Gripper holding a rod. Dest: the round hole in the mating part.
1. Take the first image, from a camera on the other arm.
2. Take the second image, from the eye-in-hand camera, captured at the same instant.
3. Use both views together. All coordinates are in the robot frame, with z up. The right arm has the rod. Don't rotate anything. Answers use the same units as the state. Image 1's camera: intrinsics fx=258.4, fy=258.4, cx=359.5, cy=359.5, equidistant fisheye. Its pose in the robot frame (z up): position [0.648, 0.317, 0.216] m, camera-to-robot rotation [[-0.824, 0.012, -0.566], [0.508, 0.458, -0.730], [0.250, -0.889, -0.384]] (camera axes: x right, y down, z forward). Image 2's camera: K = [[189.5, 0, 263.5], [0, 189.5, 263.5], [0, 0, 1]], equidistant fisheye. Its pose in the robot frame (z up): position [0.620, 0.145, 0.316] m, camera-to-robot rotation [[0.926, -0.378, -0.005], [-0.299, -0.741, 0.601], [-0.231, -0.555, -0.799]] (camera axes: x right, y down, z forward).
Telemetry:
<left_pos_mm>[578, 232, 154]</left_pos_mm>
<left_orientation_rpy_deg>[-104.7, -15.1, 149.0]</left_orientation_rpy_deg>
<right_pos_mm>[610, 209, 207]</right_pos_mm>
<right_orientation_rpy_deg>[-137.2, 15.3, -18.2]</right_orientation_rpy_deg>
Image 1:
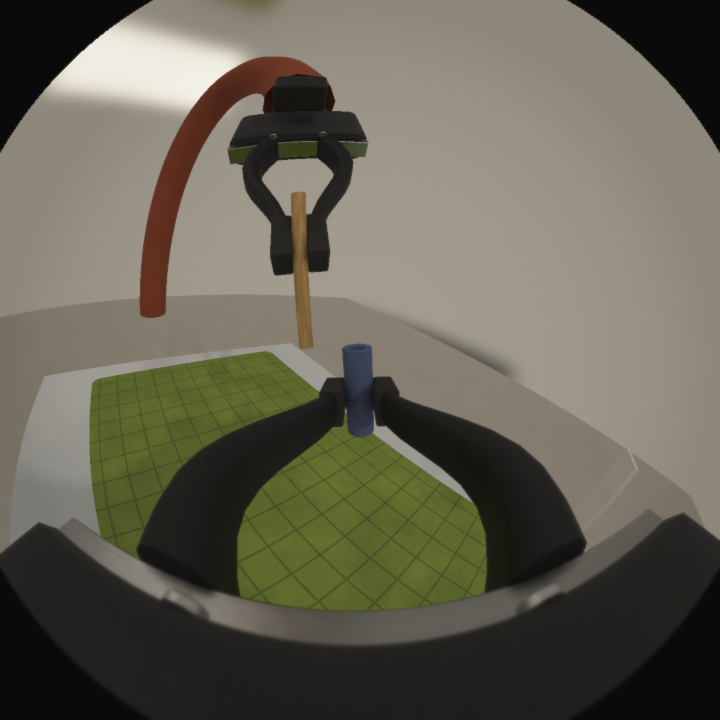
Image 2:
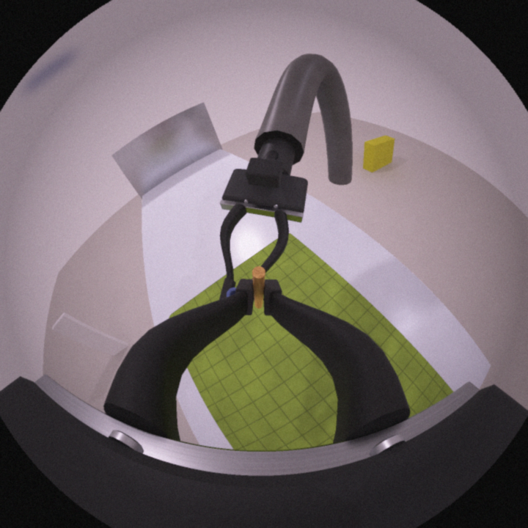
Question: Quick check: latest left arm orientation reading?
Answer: [-104.7, -15.1, 149.0]
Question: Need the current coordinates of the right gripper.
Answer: [610, 209, 207]
